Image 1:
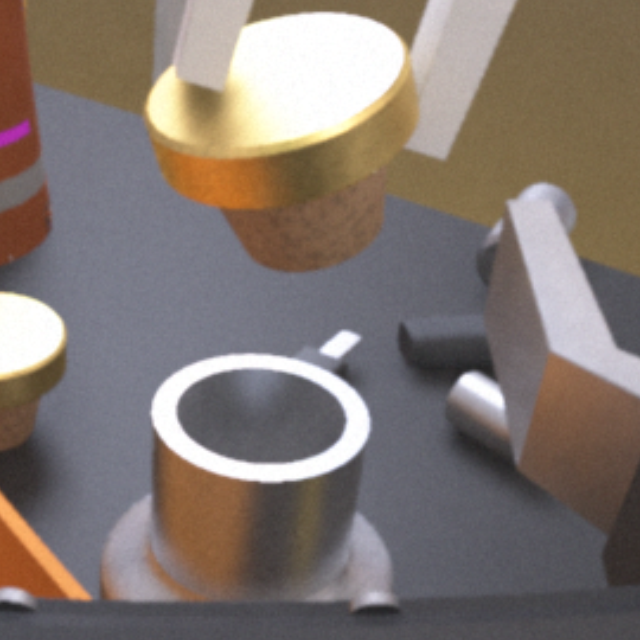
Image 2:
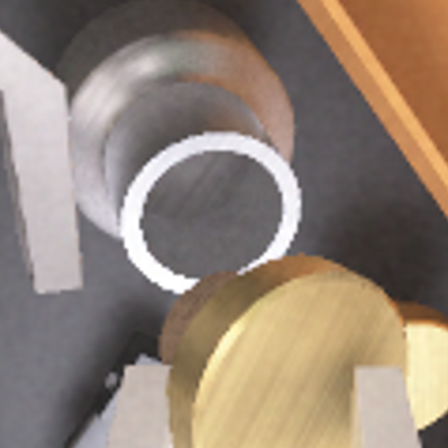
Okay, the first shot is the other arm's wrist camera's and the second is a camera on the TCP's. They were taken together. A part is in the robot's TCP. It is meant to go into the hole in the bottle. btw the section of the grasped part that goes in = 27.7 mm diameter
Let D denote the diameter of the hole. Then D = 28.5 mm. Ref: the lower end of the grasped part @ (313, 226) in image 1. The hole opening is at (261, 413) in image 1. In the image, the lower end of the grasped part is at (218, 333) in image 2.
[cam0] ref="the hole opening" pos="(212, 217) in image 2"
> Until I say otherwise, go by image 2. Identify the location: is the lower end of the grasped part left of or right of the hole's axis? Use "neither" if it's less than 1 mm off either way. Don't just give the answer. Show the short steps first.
Leading end at (218, 333), hole at (212, 217)
Gap along the axis ≈ 31.7 mm
Pushed straight in, it lands at (182, 241)
Its miss has a component of 37.3 px left
Scale that way ≈ 5.18 px/mm
Offset = 37.3 / 5.18 = 7.2 mm
Final answer: Left

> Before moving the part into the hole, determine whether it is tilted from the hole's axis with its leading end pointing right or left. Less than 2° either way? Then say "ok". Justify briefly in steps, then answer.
Leading end at (218, 333)
20 mm back along its center line: (285, 380)
If it were straight, that would be at (247, 407)
The difference has a component of 45.0 px right
At about 6.61 px/mm, that's 45.0 / 6.61 = 6.8 mm
Its back end leans asin(6.8 / 20) = 20° that way, so its leading end points left
Final answer: Left

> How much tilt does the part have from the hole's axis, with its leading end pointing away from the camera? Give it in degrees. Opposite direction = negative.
3

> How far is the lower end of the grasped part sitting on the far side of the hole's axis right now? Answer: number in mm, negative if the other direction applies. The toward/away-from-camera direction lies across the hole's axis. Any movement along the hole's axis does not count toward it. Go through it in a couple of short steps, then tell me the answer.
Image 2: leading end at (218, 333), hole at (212, 217)
Image 1: leading end at (313, 226), hole at (261, 413)
Let g be the gap along the axis, d the offset away from image 2's camera, and s the offset to the right in image 2
s ≈ -7.2 mm
In image 2 it looks 18.1 mm out along the axis: 0.51 g + 0.86 d + 0.03 s = 18.1
In image 1 it looks 29.1 mm out along the axis: 0.82 g + 0.52 d - 0.24 s = 29.1
Solving: g = 31.9 mm, d = 2.4 mm
Final answer: 2.4
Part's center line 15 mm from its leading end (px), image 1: (292, 145)
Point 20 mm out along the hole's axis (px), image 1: (270, 306)
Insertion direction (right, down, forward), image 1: [-0.06, 0.90, 0.42]
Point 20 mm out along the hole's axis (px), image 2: (237, 269)
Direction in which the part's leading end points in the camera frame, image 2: [-0.54, -0.27, 0.80]
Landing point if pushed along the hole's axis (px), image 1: (295, 398)

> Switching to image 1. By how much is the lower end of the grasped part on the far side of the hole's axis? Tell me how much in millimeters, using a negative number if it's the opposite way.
5.3

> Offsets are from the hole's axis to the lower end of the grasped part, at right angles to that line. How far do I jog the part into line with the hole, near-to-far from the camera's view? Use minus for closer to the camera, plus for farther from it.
-5.3 mm
